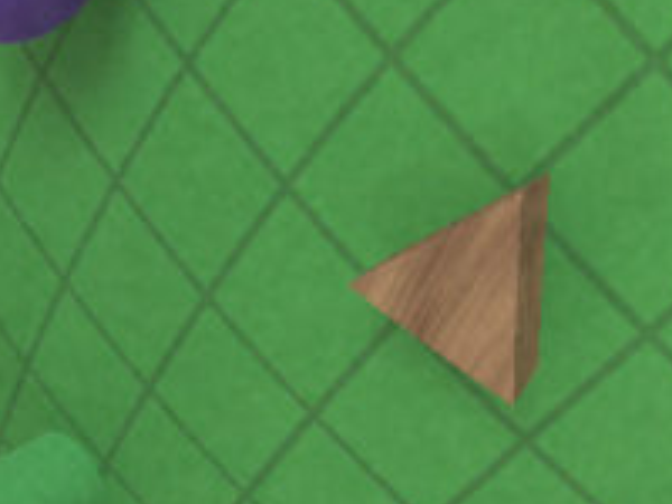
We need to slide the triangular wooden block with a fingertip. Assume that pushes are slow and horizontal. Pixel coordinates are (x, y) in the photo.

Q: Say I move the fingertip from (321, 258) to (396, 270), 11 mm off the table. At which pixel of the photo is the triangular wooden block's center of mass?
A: (473, 281)

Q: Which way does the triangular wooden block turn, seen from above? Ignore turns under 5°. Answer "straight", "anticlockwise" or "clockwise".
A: straight
